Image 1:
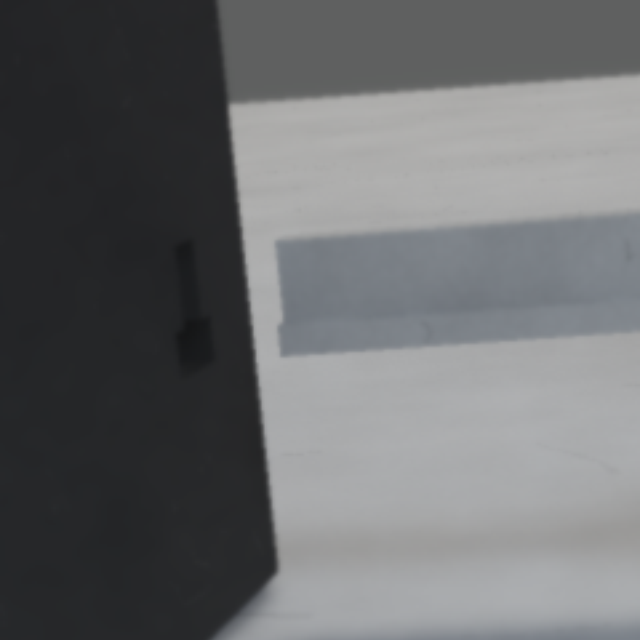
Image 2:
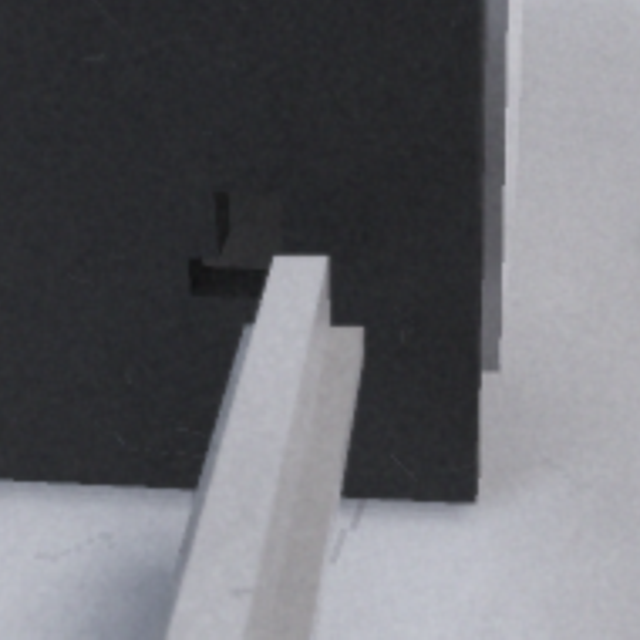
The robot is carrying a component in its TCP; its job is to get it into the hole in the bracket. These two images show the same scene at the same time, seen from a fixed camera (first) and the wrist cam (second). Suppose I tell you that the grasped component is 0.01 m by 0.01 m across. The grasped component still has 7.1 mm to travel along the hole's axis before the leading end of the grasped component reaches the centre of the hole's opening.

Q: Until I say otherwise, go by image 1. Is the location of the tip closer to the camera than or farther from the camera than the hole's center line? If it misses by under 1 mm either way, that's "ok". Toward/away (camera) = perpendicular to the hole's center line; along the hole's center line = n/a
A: Farther
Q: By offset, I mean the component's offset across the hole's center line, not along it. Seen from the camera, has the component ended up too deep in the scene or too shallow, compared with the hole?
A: Too deep
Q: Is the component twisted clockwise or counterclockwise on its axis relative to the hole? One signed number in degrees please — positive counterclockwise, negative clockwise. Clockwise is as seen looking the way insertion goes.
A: 0
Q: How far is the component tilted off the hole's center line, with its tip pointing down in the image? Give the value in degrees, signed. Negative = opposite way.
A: 0
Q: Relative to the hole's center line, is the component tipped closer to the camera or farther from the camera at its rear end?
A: Farther
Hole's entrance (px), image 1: [191, 306]
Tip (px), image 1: [285, 293]
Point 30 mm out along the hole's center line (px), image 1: [524, 284]
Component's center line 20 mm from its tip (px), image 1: [504, 277]
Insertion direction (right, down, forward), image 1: [-0.98, 0.04, 0.17]
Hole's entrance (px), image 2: [250, 246]
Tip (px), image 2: [303, 305]
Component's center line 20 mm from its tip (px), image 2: [257, 499]
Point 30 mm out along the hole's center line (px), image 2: [144, 528]
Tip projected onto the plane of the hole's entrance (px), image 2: [319, 251]
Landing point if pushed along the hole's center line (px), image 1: [209, 298]
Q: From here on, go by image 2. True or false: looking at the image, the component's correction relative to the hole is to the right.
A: False
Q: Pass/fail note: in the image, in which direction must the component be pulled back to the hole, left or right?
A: Left
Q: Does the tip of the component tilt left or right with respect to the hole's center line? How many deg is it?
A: 2° left
